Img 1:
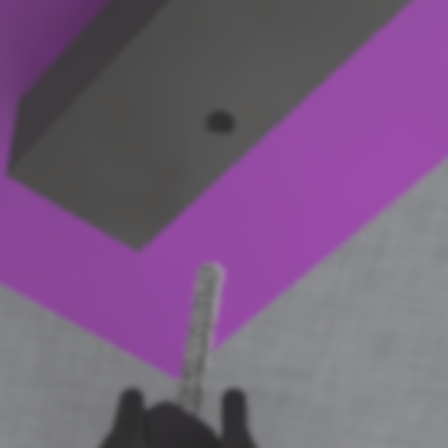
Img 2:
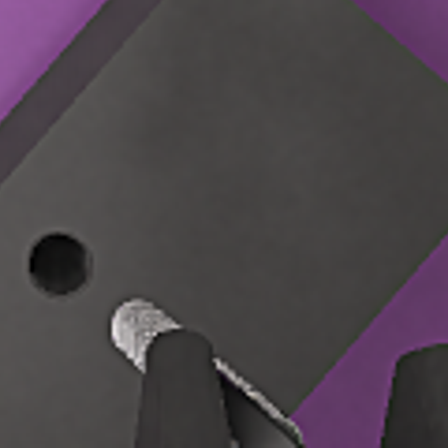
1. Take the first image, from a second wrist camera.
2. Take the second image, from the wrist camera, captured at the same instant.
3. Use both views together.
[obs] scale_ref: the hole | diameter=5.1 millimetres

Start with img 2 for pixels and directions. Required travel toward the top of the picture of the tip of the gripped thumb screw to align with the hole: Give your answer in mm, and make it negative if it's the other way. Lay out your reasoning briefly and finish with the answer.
Tip at (137, 327), hole at (59, 265)
Gap along the axis ≈ 34.5 mm
Pushed straight in, it lands at (77, 235)
Its miss has a component of 29.8 px toward the top of the picture
Scale that way ≈ 11.89 px/mm
Offset = 29.8 / 11.89 = 2.5 mm
=> -2.5
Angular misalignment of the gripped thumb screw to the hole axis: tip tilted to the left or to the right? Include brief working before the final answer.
Tip at (137, 327)
20 mm back along its center line: (220, 401)
If it were straight, that would be at (184, 400)
The difference has a component of 35.6 px to the right
At about 16.12 px/mm, that's 35.6 / 16.12 = 2.2 mm
Its tail end leans asin(2.2 / 20) = 6° that way, so its tip points to the left
=> Left
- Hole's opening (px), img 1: (219, 123)
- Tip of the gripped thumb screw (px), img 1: (211, 271)
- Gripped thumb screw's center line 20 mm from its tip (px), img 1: (195, 364)
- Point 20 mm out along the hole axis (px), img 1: (220, 198)
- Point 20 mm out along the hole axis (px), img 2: (90, 317)
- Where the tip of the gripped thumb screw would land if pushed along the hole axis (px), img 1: (211, 135)
